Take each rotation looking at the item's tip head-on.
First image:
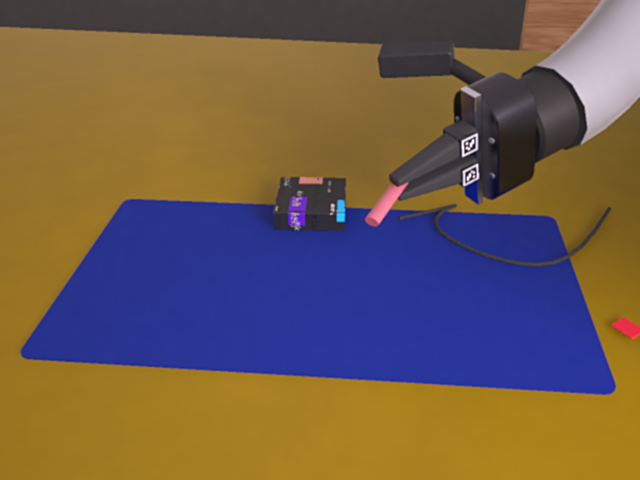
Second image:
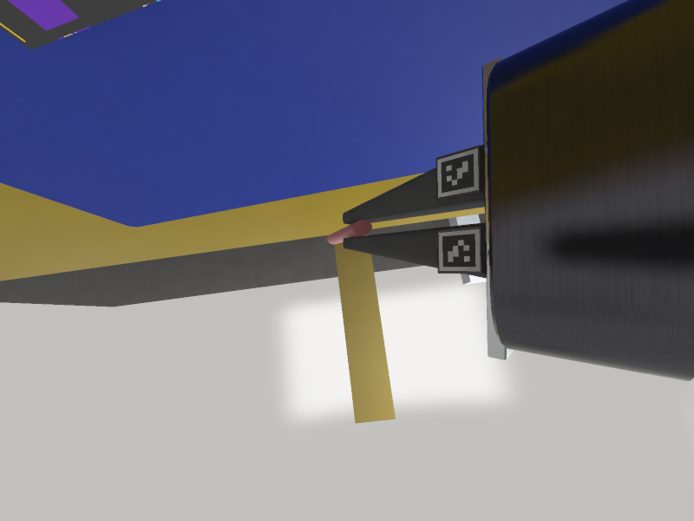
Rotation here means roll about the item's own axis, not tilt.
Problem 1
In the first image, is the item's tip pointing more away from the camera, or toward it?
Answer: Toward
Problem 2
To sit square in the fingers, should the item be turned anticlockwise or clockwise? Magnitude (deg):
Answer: 10 deg anticlockwise
